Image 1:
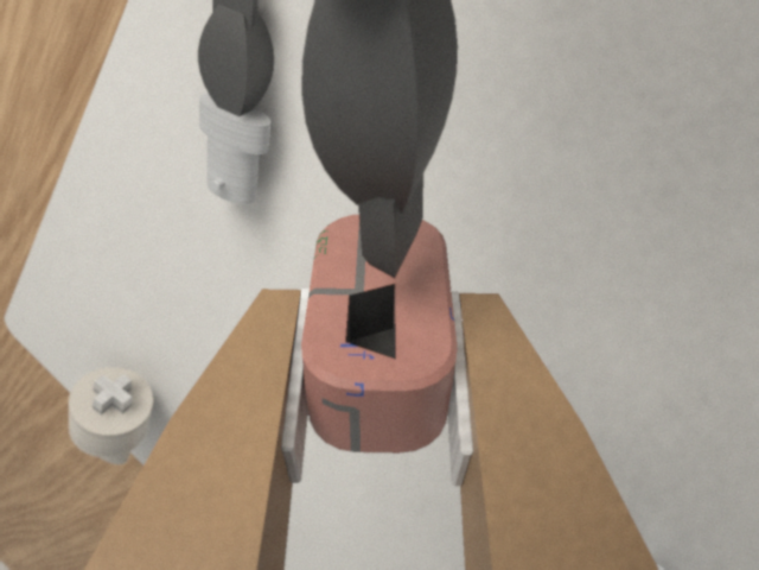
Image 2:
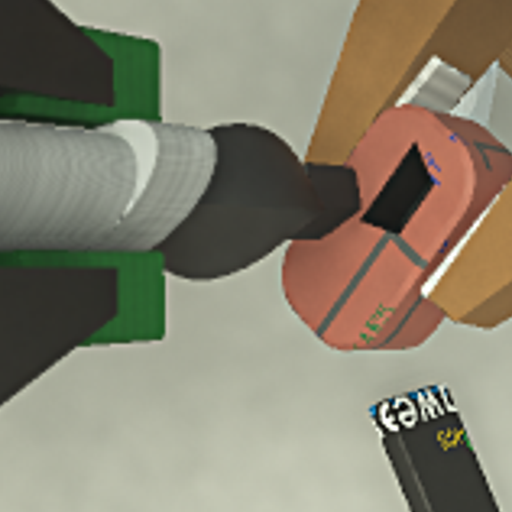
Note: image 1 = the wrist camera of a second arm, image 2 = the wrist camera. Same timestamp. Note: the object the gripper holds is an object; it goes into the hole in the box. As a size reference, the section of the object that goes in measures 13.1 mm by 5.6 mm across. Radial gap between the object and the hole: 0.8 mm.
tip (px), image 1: [391, 253]
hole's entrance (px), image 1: [371, 318]
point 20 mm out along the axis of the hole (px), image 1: [371, 204]
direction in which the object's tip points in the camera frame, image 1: [0.04, 0.75, 0.66]
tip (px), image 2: [339, 208]
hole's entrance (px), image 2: [401, 195]
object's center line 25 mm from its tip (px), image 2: [225, 202]
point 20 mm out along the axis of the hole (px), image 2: [317, 182]
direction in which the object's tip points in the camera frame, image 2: [0.43, -0.01, 0.90]
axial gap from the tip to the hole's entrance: 7.7 mm
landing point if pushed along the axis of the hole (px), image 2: [370, 212]
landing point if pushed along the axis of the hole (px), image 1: [390, 292]
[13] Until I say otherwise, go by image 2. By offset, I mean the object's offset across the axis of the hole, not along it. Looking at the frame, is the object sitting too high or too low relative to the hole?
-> Too low
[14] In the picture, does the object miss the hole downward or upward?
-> It misses downward in the picture.
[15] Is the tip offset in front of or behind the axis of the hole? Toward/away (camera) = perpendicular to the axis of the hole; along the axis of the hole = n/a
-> behind
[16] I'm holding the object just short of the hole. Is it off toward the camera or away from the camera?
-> It's off away from the camera.
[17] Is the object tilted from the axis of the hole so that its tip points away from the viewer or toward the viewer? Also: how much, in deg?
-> 2° away
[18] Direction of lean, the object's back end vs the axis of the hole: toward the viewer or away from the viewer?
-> toward
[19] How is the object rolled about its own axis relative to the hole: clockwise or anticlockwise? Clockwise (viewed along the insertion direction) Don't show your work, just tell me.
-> clockwise
